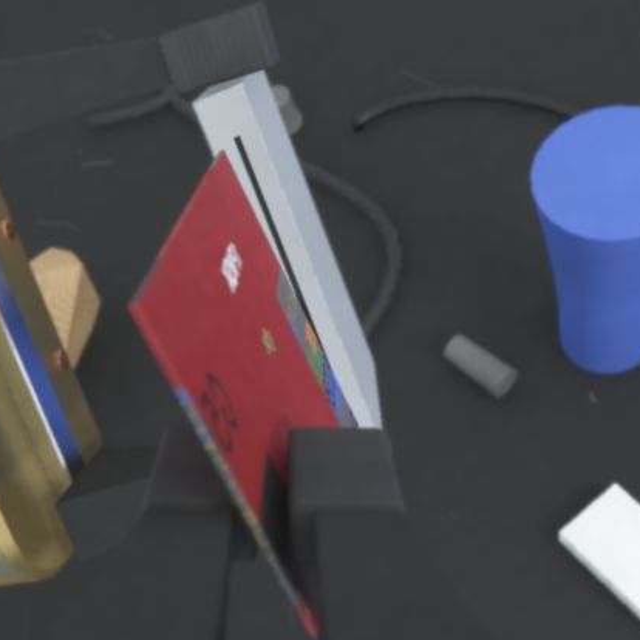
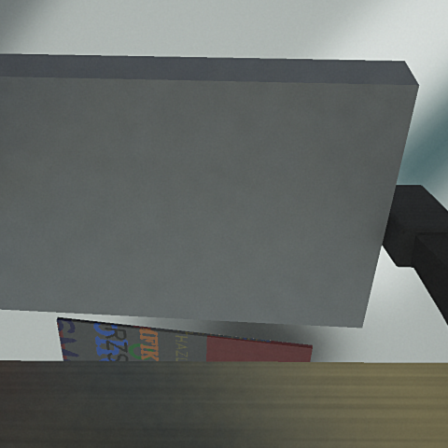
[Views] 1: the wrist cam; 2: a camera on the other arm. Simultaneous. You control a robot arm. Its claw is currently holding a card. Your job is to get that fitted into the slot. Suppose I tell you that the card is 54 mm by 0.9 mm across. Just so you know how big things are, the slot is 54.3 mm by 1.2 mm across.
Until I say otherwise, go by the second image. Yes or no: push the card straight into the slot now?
No. Turn the card 4 degrees clockwise, as seen from its back end. Then push it straight in.

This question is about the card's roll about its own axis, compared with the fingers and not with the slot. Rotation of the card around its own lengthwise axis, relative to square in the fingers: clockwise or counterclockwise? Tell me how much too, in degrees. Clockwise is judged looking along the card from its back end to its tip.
27 degrees counterclockwise
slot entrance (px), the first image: (293, 280)
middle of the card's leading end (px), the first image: (292, 294)
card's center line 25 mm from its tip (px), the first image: (287, 342)
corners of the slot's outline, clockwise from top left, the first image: (235, 143), (242, 141), (345, 404), (339, 406)
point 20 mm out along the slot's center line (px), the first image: (289, 314)
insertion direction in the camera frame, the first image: [0.06, -0.40, 0.92]
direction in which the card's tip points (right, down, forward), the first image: [0.06, -0.40, 0.92]
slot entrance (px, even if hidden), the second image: (180, 301)
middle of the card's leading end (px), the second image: (181, 331)
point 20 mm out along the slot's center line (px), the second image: (181, 367)
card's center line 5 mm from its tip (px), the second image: (181, 347)
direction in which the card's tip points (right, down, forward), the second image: [-0.02, -0.82, -0.57]
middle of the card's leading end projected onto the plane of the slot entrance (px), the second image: (180, 301)
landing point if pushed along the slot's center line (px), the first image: (293, 280)
